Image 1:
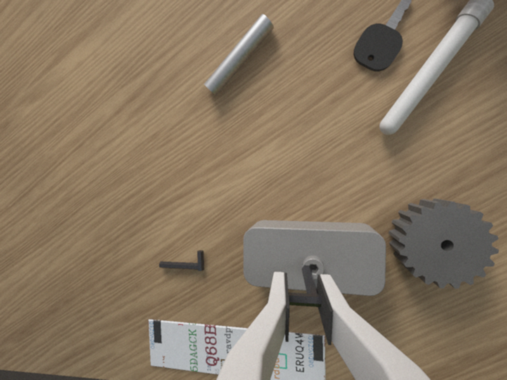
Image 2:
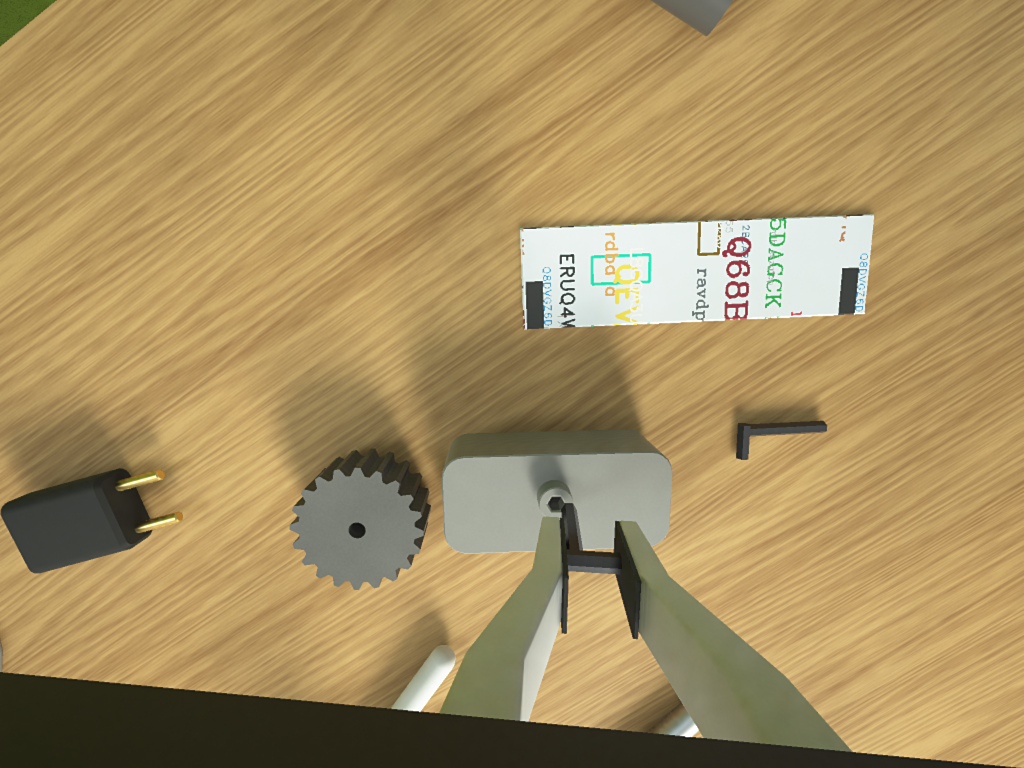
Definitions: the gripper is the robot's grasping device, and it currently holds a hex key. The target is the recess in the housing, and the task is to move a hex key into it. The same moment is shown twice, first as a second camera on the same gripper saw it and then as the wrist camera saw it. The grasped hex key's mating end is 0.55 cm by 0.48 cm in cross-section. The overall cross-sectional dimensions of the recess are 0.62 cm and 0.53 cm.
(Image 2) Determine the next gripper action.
Tilt the hex key's tail end 6 degrees to the right and 6 degrees further from the camera, pivoting on its tip. Shift the hex key 3.6 mm to the left and 2.0 mm nearer to the camera. Then guide it straight in.
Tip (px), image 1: (306, 268)
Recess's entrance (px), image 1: (313, 269)
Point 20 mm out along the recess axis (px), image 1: (313, 282)
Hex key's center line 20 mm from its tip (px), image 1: (310, 284)
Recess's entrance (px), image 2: (556, 504)
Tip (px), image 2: (568, 509)
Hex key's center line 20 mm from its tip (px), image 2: (571, 535)
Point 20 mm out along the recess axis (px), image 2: (565, 532)
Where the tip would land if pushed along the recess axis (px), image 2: (567, 505)
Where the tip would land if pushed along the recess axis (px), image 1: (306, 267)
